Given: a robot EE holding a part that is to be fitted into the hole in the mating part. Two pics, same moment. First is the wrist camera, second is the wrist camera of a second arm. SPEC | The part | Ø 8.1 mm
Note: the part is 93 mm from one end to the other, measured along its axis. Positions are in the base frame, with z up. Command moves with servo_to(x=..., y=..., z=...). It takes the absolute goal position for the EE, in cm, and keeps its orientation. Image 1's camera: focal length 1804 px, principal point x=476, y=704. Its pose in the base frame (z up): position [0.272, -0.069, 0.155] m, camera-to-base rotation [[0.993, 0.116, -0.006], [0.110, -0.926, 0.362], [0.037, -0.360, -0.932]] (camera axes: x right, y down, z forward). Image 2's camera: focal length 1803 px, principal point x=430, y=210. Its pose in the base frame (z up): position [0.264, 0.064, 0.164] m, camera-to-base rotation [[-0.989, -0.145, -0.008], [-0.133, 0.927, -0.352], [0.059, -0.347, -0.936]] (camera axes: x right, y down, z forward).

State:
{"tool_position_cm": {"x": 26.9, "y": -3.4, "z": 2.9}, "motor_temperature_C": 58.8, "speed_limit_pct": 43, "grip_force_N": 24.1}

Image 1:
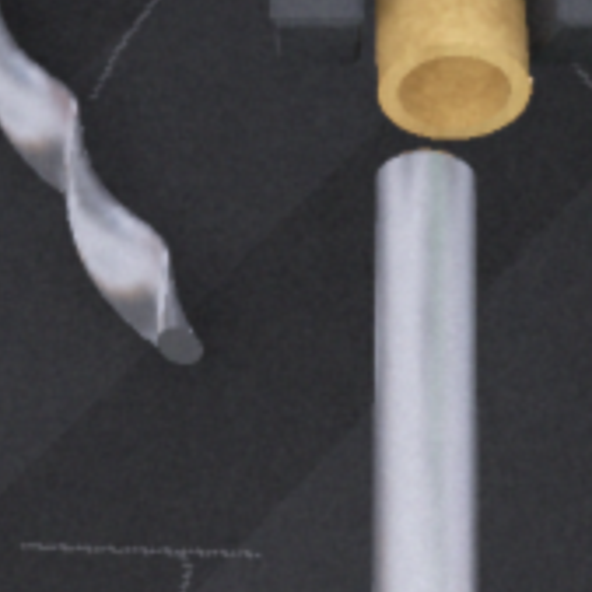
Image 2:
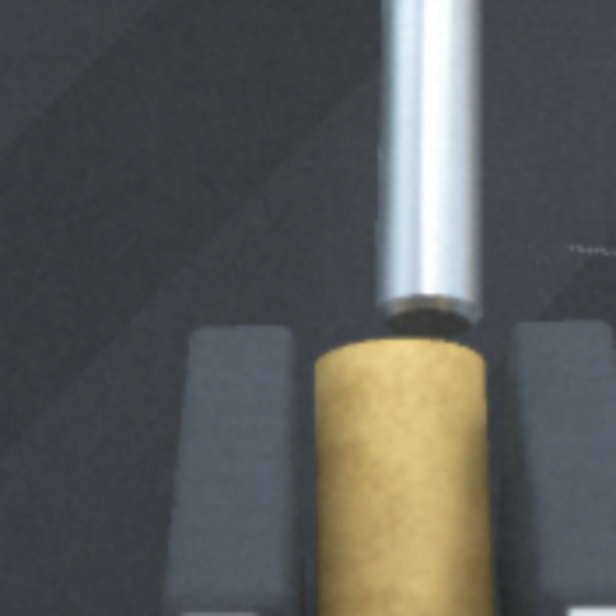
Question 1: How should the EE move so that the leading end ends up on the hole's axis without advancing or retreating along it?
servo_to(x=27.1, y=-3.4, z=3.3)
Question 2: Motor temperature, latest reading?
58.8 C
